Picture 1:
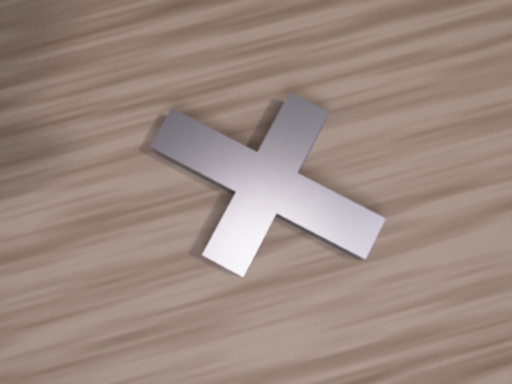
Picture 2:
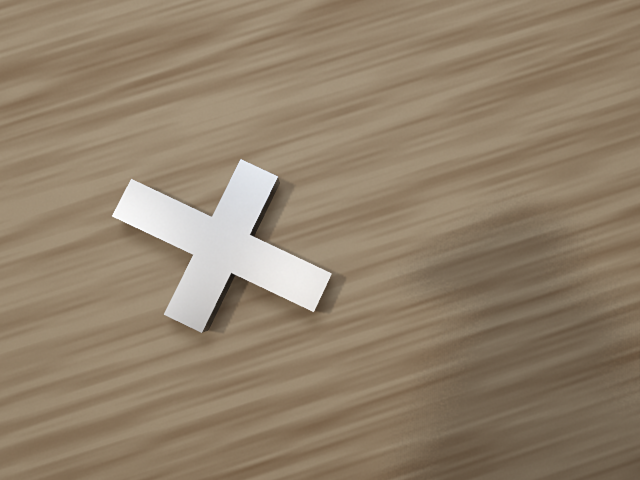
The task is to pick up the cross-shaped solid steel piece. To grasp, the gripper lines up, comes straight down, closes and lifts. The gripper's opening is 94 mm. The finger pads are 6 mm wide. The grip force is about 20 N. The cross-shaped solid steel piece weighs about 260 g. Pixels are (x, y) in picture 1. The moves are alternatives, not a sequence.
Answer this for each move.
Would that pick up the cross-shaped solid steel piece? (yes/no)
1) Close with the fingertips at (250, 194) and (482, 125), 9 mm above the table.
no
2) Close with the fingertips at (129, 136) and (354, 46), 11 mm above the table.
no
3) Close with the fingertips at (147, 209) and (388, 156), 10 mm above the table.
yes
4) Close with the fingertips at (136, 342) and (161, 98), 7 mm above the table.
no
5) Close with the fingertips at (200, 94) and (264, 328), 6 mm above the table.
yes
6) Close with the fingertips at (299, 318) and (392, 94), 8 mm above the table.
yes
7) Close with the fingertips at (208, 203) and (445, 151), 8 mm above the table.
yes
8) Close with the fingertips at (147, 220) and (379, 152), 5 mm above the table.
yes
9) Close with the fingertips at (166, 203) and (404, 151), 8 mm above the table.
yes
